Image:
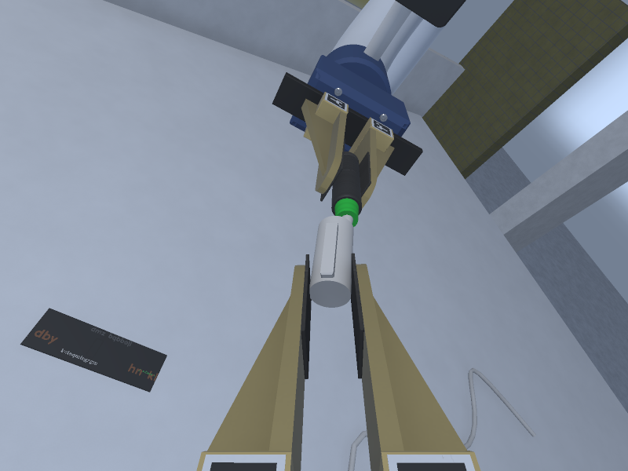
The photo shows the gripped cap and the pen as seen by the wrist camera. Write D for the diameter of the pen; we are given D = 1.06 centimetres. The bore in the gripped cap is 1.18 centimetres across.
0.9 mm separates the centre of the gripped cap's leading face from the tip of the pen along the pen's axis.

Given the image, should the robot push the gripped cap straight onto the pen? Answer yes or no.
No. Tilt the gripped cap's tail end 3 deg right and 5 deg closer to the camera, pivoting on its leading end. Shift the gripped cap 4.6 mm right. Then guide it straight on.
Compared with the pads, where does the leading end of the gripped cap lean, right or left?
Right
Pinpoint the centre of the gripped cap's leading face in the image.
(335, 229)
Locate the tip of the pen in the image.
(347, 228)
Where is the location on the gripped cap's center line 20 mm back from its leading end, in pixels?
(332, 264)
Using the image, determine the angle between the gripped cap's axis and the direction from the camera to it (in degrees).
41
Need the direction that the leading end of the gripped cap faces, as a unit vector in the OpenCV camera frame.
[0.10, -0.67, 0.74]
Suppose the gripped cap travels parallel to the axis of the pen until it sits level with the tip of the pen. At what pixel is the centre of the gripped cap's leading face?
(335, 227)
